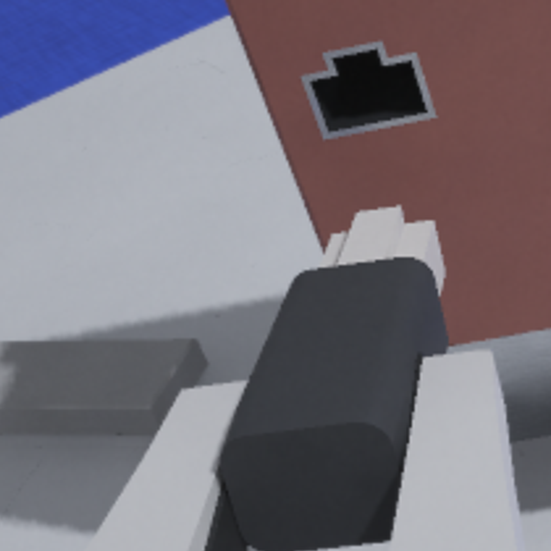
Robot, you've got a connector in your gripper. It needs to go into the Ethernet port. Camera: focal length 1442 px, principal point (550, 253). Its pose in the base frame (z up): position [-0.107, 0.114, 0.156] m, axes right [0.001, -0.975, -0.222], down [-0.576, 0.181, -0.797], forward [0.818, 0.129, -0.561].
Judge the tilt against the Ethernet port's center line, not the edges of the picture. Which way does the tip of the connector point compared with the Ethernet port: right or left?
Right

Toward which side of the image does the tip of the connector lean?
Right

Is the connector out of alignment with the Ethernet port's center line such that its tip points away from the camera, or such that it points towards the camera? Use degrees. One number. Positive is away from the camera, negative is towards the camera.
9

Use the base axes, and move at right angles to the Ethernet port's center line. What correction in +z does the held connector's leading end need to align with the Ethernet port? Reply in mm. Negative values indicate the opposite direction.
14

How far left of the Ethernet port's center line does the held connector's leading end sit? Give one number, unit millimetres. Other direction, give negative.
-5

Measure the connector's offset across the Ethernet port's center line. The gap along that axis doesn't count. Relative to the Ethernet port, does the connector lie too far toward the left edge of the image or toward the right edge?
It lies too far toward the right edge.

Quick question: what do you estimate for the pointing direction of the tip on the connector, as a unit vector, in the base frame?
[0.98, 0.01, -0.18]

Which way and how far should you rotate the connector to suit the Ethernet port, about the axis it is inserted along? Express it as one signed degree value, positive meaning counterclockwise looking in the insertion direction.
+3°

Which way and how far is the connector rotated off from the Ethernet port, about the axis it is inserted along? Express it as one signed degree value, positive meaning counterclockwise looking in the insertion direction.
-3°

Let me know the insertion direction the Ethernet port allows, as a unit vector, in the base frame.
[1.00, 0.00, 0.00]

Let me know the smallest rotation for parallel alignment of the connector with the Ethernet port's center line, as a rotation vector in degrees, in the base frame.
[0, -10, 0]

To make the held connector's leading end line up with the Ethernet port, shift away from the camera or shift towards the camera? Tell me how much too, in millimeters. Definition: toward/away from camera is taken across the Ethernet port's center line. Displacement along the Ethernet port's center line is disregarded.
towards, 13 mm

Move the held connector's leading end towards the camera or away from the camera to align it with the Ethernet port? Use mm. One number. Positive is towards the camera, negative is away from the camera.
13
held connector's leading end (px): (389, 252)
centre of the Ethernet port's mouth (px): (369, 96)
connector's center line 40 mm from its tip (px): (328, 446)
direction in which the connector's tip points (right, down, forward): [0.03, -0.43, 0.90]
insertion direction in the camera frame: [0.00, -0.58, 0.82]
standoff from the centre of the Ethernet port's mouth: 11 mm
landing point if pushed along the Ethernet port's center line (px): (398, 197)
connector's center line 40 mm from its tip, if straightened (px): (348, 508)
